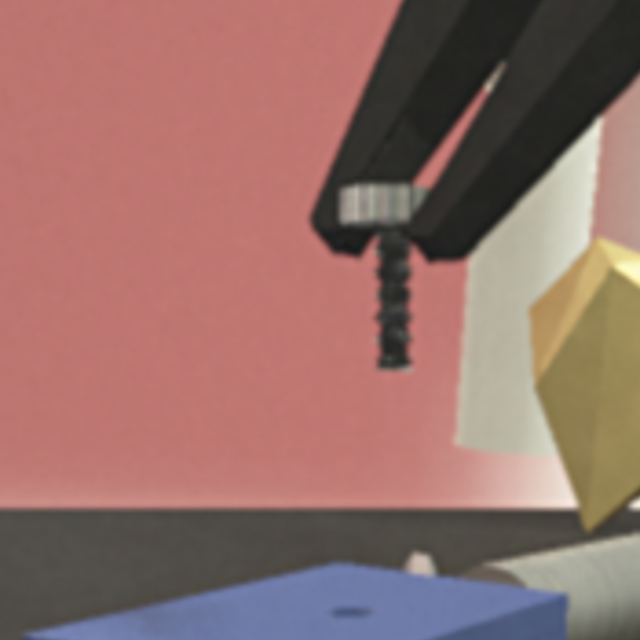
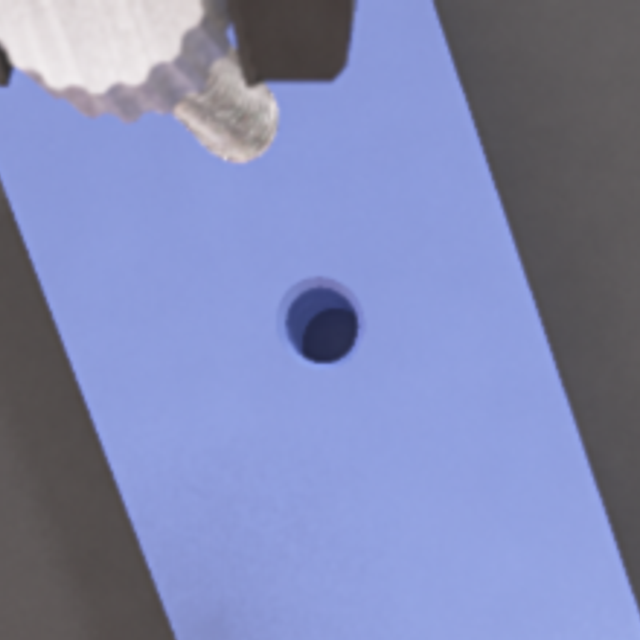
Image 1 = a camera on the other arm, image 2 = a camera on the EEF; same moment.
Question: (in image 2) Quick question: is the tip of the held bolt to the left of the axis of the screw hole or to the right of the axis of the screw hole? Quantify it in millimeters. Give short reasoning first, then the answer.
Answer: Lower end at (238,119), screw hole at (320,323)
Gap along the axis ≈ 33.5 mm
Pushed straight in, it lands at (332,258)
Its miss has a component of 14.5 px to the right
Scale that way ≈ 11.44 px/mm
Offset = 14.5 / 11.44 = 1.3 mm
Final answer: right, 1.3 mm
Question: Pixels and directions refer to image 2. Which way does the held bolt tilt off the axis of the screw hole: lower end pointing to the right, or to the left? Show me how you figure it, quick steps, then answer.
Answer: Lower end at (238,119)
10 mm back along its center line: (187,63)
If it were straight, that would be at (200,62)
The difference has a component of 13.5 px to the left
At about 15.64 px/mm, that's 13.5 / 15.64 = 0.9 mm
Its top leans asin(0.9 / 10) = 5° that way, so its lower end points to the right
Final answer: right
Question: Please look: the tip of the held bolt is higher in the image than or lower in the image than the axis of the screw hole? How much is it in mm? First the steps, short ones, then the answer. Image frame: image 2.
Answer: Lower end at (238,119), screw hole at (320,323)
Gap along the axis ≈ 33.5 mm
Pushed straight in, it lands at (332,258)
Its miss has a component of 65.4 px toward the top of the picture
Scale that way ≈ 12.1 px/mm
Offset = 65.4 / 12.1 = 5.4 mm
Final answer: higher, 5.4 mm
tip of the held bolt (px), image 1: (394,372)
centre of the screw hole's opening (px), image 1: (345,611)
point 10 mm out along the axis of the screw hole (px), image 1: (349,539)
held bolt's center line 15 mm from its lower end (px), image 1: (393,265)
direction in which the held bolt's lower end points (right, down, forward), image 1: [0.00, 1.00, -0.01]
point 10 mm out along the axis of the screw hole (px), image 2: (296,292)
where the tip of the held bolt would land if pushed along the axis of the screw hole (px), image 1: (380,609)
